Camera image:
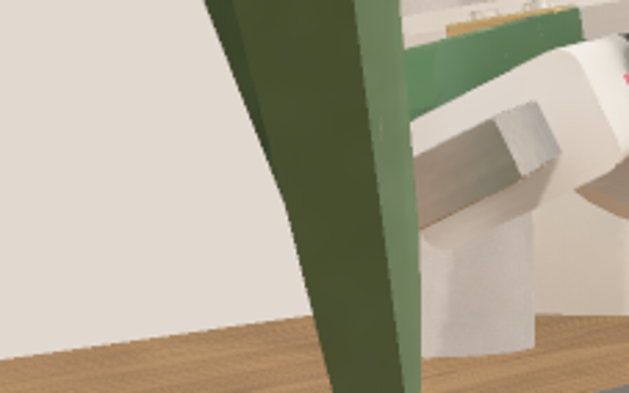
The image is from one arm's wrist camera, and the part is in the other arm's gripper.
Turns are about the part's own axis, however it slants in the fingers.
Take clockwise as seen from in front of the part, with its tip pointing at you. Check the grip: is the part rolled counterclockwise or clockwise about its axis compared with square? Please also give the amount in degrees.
18° counterclockwise
